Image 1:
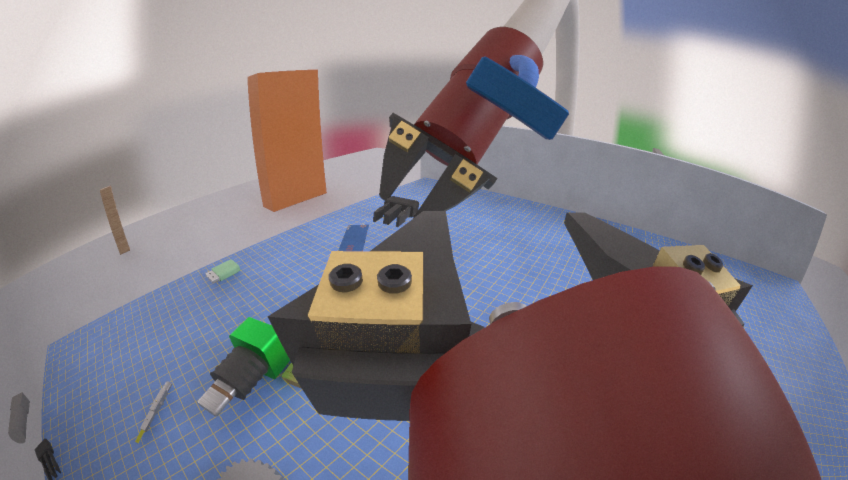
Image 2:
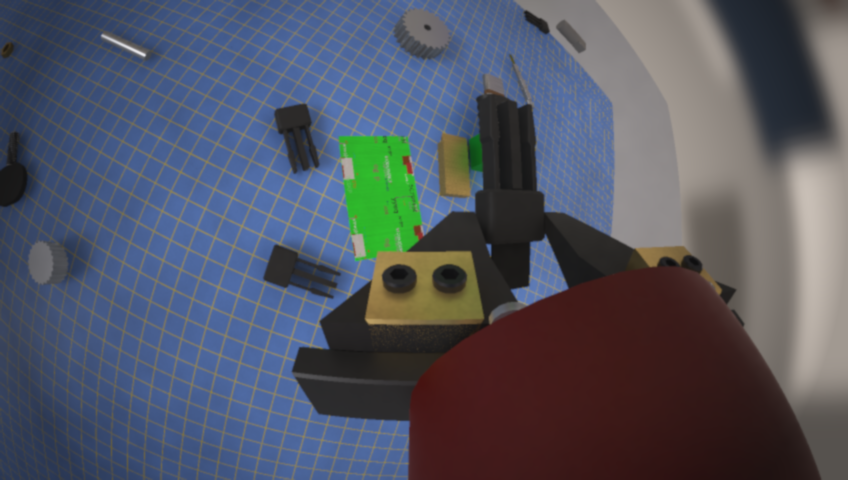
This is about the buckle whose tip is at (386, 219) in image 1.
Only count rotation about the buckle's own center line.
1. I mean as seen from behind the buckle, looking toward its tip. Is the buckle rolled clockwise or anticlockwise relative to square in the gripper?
clockwise
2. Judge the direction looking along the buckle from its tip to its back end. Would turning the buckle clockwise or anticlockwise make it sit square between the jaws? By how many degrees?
clockwise, 22°
